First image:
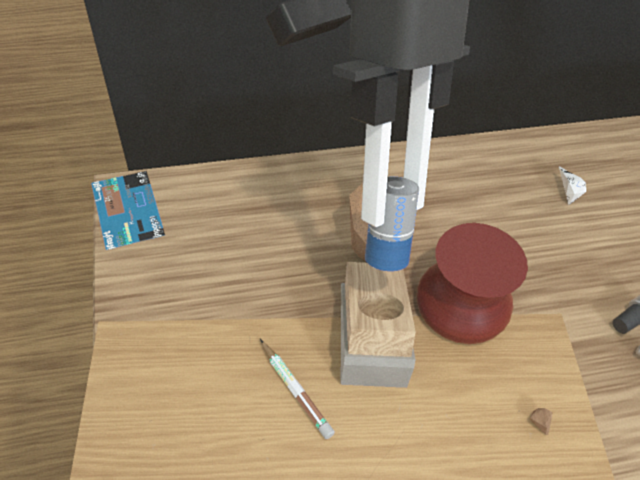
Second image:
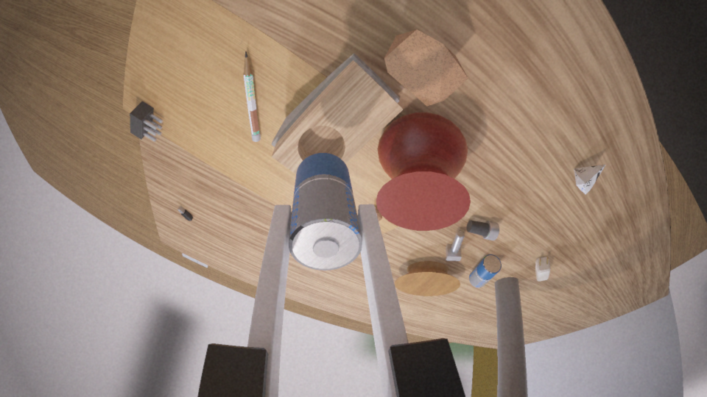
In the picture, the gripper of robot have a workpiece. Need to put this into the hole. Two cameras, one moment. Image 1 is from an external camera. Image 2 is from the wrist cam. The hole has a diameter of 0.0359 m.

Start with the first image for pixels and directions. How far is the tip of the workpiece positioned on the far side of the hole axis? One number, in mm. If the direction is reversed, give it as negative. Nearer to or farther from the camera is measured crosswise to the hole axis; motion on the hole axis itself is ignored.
0.1
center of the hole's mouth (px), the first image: (380, 306)
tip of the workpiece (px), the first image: (386, 259)
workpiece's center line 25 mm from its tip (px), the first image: (390, 230)
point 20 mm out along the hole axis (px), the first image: (383, 284)
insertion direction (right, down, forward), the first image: [-0.06, 0.87, 0.50]
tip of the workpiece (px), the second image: (322, 176)
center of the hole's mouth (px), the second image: (321, 147)
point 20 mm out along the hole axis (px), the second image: (321, 160)
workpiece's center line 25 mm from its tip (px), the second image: (323, 199)
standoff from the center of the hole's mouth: 42.2 mm
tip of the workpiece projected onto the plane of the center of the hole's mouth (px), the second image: (321, 147)
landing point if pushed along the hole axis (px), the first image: (381, 305)
